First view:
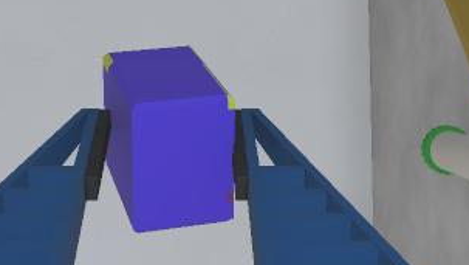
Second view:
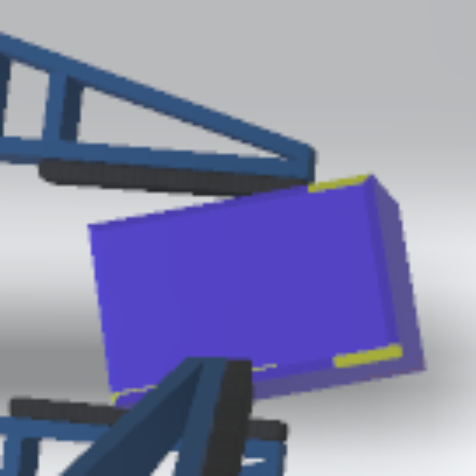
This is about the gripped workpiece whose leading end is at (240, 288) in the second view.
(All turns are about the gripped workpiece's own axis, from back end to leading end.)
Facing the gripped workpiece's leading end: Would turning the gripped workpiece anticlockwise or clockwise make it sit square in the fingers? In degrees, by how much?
14.7° clockwise
